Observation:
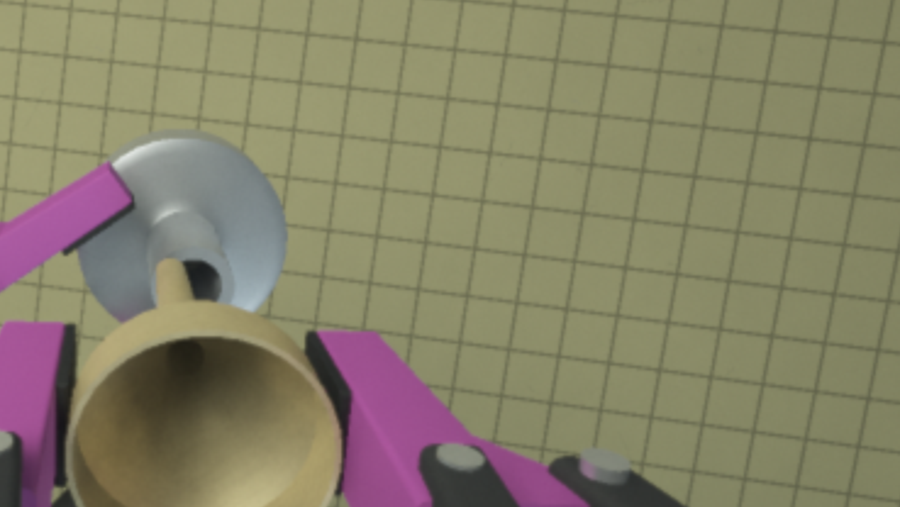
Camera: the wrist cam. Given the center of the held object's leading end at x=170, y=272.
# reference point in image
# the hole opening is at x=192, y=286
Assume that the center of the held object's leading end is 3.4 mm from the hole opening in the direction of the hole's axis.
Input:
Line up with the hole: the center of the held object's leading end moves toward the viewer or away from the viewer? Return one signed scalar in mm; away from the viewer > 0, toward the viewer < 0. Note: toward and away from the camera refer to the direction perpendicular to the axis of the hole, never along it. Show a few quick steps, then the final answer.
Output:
Tip at x=170, y=272, hole at x=192, y=286
Gap along the axis ≈ 3.4 mm
Pushed straight in, it lands at x=169, y=267
Its miss has a component of 23.5 px toward the viewer
Scale that way ≈ 4.31 px/mm
Offset = 23.5 / 4.31 = 5.5 mm
Answer: +5.5
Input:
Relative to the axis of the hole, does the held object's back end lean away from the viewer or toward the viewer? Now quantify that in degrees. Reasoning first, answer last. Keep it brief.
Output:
Tip at x=170, y=272
50 mm back along its center line: x=188, y=372
If it were straight, that would be at x=188, y=372
The difference has a component of 0.0 px toward the viewer
At about 5.87 px/mm, that's 0.0 / 5.87 = 0.0 mm
Its back end leans asin(0.0 / 50) = 0° that way
Answer: 0°
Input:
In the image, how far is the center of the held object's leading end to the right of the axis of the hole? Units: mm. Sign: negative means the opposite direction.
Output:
-4.1
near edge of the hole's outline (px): x=187, y=259
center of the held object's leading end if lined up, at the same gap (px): x=194, y=292
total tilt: 0°
